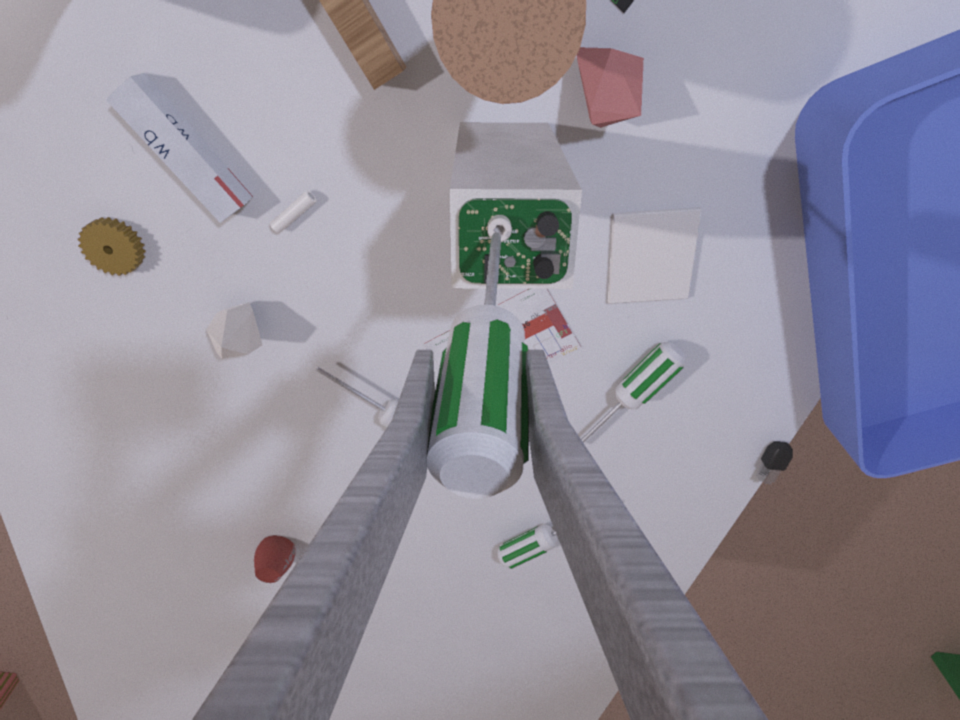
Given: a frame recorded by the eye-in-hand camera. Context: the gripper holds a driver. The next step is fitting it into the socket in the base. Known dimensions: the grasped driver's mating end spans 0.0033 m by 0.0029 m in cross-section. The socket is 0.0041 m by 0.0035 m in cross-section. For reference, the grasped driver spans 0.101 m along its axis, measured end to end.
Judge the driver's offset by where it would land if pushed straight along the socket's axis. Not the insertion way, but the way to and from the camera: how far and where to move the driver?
0.7 mm closer to the camera
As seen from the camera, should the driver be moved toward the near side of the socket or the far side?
near
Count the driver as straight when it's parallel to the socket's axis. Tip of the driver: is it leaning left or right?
Right.
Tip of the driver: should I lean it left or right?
Left.
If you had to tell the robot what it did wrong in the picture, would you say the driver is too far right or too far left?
I'd say it's too far left.
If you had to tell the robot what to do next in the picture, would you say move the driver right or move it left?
I'd say move it right.
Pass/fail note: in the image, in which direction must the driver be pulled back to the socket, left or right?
Right
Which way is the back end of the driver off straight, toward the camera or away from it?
Away from the camera, by 10°.
